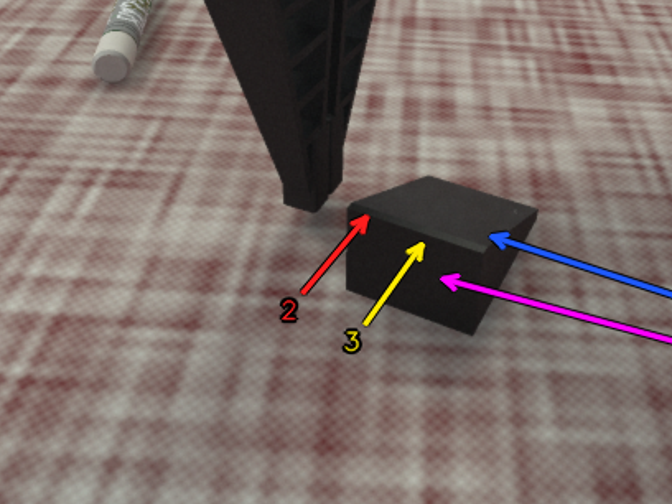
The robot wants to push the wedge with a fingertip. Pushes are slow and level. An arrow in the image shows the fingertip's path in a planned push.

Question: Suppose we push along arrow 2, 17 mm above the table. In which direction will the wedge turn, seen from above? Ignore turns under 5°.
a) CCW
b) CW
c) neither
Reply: b
